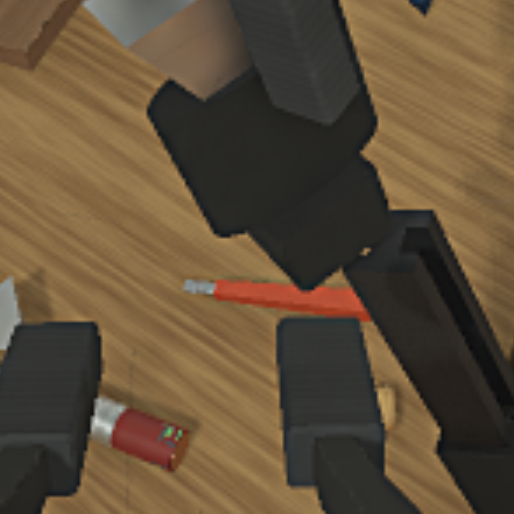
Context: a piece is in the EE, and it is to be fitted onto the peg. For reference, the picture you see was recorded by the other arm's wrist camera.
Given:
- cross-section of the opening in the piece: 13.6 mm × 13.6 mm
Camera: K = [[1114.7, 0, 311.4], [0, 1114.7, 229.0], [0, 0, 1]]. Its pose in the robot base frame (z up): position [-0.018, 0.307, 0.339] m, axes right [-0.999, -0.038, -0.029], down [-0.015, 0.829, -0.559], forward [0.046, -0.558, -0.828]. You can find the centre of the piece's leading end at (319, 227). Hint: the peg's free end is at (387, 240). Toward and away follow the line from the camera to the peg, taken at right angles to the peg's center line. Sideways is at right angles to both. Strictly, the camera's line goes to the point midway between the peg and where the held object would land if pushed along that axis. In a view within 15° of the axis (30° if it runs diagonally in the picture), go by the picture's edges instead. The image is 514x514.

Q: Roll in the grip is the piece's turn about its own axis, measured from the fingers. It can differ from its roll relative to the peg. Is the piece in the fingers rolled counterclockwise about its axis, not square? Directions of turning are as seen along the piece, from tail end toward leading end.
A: no
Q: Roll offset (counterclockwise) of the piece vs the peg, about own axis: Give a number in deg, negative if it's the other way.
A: -37
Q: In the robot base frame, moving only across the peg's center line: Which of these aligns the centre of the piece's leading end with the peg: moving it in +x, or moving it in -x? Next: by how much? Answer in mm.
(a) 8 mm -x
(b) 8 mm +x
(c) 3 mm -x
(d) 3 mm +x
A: a
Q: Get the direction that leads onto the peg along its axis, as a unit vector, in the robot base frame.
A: [-0.36, 0.10, -0.93]
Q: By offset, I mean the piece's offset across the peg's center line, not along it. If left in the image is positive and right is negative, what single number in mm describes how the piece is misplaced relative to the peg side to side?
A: +9 mm
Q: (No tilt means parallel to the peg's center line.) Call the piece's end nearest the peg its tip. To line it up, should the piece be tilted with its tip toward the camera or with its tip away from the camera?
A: Tilt it 7° with its tip toward the camera.
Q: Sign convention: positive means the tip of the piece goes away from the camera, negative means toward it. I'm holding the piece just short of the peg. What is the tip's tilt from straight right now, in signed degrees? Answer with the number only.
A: 7
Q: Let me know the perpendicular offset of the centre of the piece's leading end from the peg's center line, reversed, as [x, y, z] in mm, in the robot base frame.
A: [-7.8, -2.5, 2.7]
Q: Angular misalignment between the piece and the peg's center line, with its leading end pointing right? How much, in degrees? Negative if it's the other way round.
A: -5
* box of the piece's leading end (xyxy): [242, 163, 399, 296]
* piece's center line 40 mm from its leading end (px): (243, 52)
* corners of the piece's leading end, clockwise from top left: (242, 228), (331, 163), (399, 225), (305, 296)
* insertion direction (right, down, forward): [0.38, 0.61, 0.70]
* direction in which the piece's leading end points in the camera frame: [0.26, 0.58, 0.77]
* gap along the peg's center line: 9 mm
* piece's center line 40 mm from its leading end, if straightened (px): (208, 47)
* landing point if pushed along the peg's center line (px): (340, 261)
